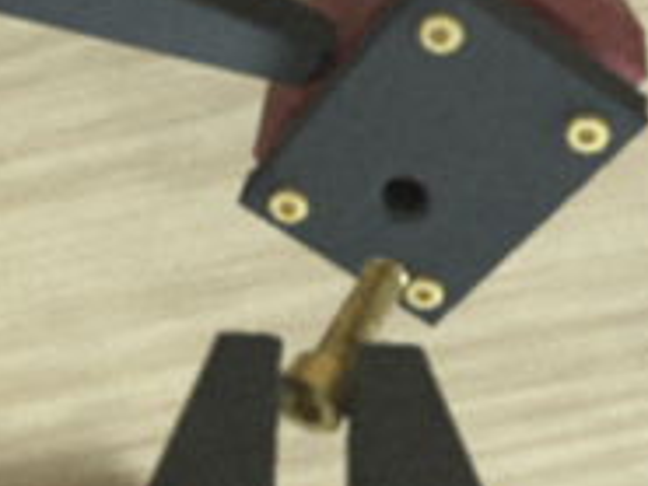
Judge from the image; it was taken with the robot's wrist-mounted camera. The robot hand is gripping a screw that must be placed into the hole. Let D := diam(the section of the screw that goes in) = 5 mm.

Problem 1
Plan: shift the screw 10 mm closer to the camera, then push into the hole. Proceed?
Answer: Not yet. That move goes the wrong way. Tilt the screw's tail end 15 deg right and 7 deg closer to the camera, pivoting on its leading end. Move the screw 10 mm farther from the camera. Then slide it straight in.
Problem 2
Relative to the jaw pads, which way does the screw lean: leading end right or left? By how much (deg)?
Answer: Right, 24 deg
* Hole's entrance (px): (402, 199)
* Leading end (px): (386, 274)
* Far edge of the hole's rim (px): (398, 217)
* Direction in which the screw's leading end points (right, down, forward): [0.43, -0.54, 0.72]
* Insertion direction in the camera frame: [0.18, -0.51, 0.84]
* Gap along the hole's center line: 27 mm
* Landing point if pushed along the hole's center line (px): (412, 140)
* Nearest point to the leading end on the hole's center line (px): (375, 337)
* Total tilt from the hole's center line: 16 deg
